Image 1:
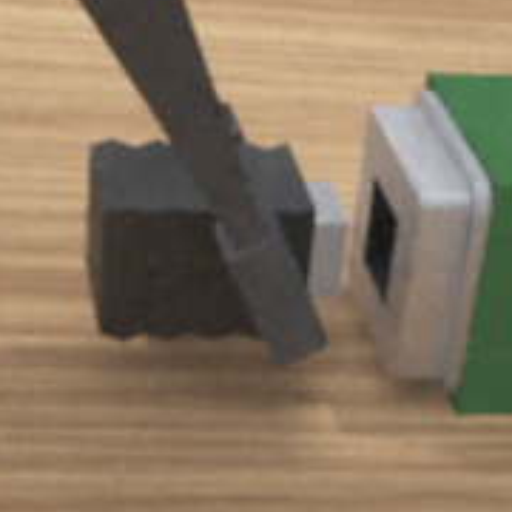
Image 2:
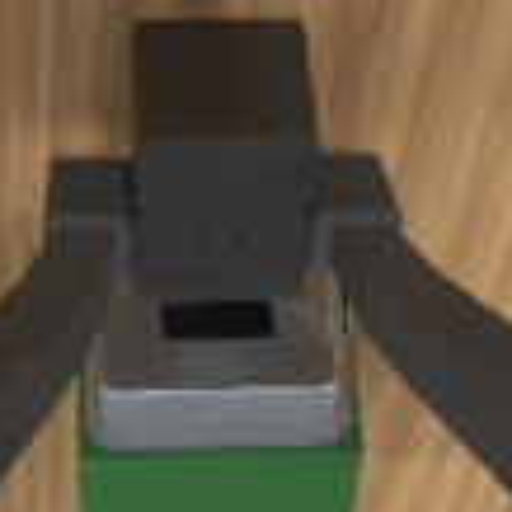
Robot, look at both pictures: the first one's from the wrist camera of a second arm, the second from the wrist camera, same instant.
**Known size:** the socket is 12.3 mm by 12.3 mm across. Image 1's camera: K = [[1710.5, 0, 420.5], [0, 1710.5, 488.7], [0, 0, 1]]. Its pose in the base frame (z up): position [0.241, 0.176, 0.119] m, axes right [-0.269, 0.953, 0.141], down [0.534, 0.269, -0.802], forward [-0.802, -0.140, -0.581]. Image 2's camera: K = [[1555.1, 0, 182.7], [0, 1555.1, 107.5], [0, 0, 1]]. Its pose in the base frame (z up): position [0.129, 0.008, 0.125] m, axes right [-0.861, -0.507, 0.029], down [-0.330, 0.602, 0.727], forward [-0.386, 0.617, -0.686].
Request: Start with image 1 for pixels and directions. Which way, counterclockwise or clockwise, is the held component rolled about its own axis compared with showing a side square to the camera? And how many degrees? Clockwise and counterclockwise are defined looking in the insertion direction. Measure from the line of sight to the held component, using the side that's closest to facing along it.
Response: 29° clockwise
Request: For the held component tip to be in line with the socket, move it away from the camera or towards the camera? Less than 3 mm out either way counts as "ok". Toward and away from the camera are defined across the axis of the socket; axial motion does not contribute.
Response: ok
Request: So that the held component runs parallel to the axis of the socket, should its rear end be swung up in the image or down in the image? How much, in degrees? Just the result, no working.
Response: 0°
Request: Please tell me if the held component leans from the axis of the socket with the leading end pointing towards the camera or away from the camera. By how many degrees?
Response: 0°
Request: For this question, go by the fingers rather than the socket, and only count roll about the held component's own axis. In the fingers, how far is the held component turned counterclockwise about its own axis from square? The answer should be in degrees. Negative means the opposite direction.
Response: 0
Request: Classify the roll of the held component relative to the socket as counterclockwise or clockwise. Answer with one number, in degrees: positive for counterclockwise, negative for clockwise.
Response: 0
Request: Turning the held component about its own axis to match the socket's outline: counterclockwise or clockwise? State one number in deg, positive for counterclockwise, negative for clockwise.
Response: 0
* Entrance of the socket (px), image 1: (379, 241)
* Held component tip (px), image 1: (336, 240)
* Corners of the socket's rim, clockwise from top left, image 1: (374, 176), (397, 221), (384, 307), (363, 259)
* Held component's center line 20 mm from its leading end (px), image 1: (180, 239)
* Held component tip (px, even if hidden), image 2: (216, 264)
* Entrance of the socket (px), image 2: (215, 294)
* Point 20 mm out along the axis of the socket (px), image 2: (218, 182)
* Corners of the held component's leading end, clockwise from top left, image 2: (170, 230), (258, 229), (263, 300), (172, 302)
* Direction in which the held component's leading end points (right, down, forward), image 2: [-0.01, 0.69, 0.73]
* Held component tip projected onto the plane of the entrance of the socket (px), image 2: (215, 295)
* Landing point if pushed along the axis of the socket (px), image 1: (379, 240)
